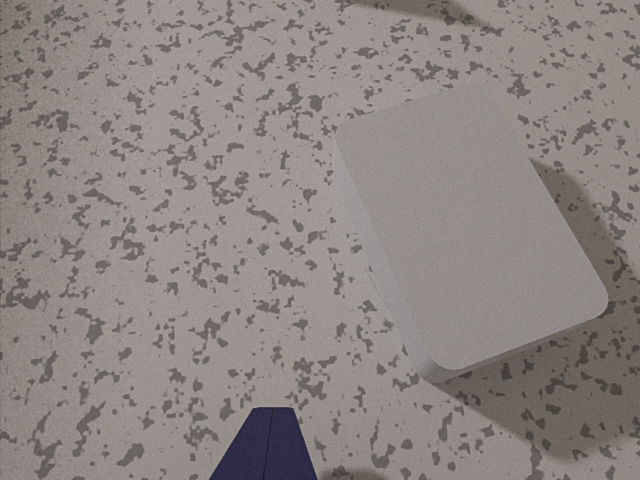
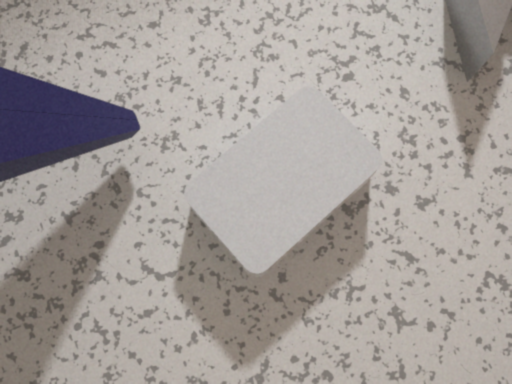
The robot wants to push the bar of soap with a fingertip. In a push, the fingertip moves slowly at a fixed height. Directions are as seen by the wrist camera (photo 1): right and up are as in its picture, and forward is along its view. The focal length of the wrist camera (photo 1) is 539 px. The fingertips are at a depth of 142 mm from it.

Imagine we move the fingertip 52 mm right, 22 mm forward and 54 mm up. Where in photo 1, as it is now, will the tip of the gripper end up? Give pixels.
[451, 216]

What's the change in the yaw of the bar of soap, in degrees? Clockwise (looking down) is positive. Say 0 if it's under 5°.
0
